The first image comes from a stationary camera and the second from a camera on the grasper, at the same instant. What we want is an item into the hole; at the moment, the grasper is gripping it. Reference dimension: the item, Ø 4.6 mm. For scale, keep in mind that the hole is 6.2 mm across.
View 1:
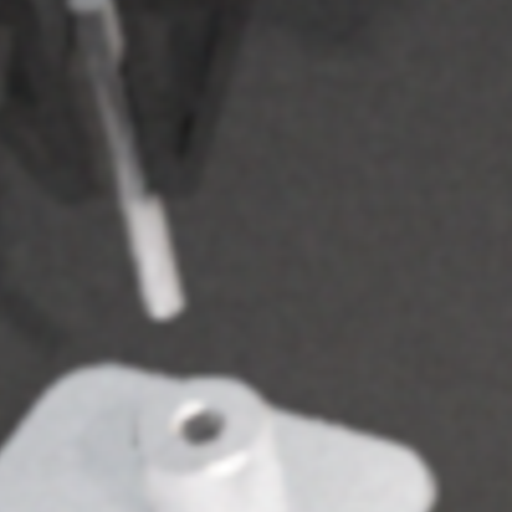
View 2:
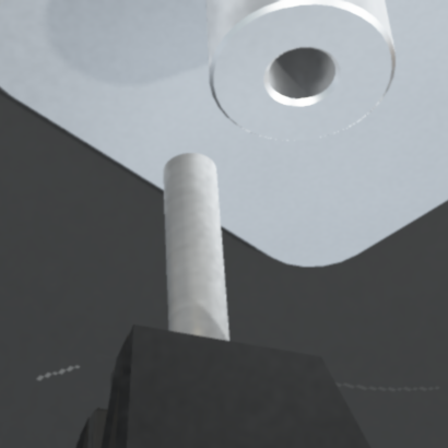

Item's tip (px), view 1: [164, 303]
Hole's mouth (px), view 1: [200, 424]
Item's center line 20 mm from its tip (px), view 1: [135, 187]
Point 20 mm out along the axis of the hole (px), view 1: [174, 309]
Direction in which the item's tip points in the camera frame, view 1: [0.10, 0.68, 0.73]
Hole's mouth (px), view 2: [302, 77]
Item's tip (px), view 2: [189, 171]
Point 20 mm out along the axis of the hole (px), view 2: [322, 243]
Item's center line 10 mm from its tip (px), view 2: [194, 263]
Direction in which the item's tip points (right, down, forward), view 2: [-0.03, -0.81, 0.59]
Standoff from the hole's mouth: 11.7 mm
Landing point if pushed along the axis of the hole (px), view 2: [187, 79]
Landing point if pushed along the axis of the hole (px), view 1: [179, 369]

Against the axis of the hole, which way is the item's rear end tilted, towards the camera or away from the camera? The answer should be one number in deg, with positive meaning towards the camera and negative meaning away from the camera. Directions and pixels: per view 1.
+1

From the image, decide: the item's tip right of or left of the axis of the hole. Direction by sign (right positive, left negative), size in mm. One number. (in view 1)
-1.1

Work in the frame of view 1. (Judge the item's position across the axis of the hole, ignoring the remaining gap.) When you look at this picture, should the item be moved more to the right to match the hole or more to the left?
right

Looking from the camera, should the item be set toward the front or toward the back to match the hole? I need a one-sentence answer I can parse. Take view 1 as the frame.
It should be set toward the front.

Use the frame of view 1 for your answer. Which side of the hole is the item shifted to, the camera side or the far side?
The far side, 10.5 mm.

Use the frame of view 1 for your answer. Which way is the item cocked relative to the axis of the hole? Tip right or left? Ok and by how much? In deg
1° right

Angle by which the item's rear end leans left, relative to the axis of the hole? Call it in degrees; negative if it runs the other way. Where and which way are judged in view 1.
+1

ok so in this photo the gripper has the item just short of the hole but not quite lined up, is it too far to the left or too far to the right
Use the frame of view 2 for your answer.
too far to the left

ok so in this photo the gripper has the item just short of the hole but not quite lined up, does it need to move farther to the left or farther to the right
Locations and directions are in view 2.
farther to the right
